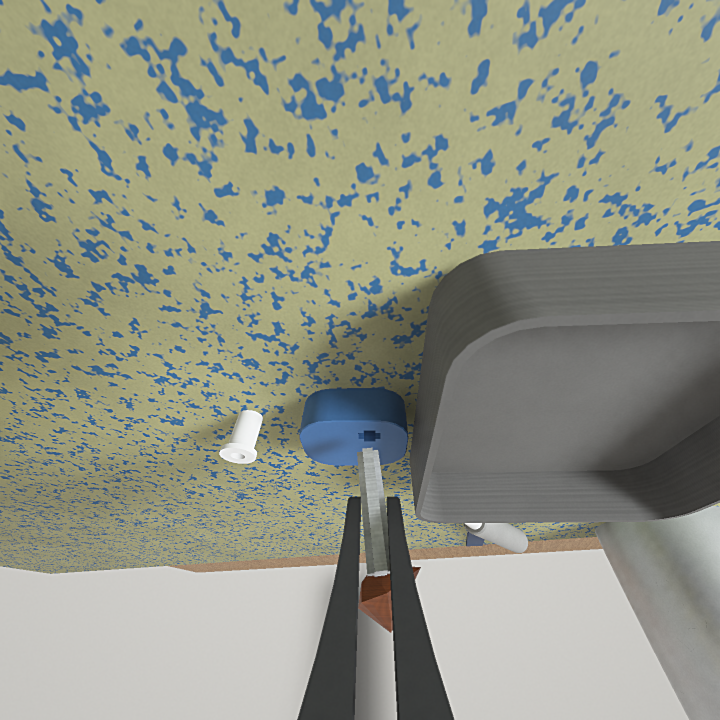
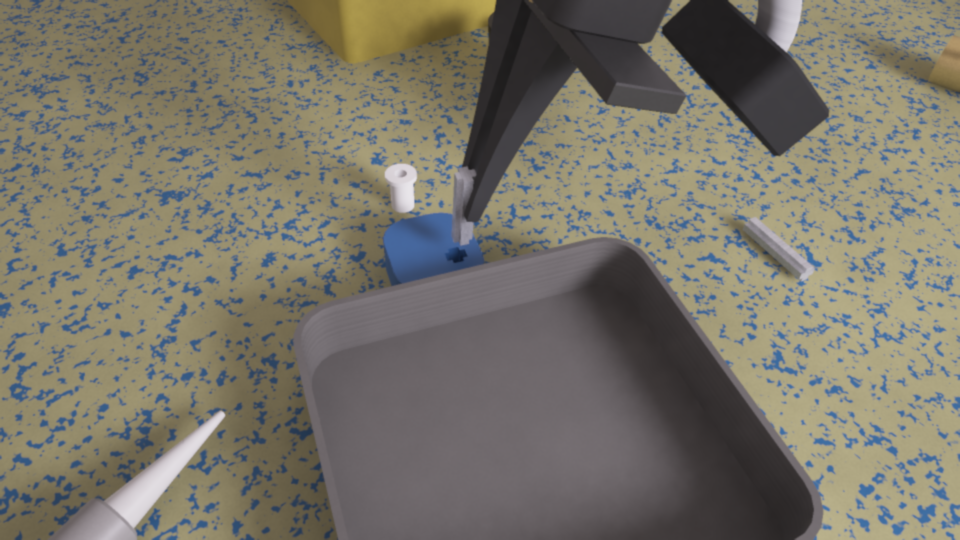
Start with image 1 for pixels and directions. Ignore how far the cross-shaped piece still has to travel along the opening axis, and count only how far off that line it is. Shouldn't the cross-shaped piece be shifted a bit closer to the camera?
No
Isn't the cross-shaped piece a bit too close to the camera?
Yes
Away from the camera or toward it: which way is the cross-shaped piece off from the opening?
toward
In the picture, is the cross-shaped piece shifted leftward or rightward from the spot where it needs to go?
It's shifted leftward.
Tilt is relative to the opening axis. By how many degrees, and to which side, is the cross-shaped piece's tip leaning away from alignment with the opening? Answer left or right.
6 degrees, left
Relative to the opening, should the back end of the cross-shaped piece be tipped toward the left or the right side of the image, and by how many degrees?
Toward the left side, 6 degrees
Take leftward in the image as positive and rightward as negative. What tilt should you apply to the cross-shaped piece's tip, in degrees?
-6°
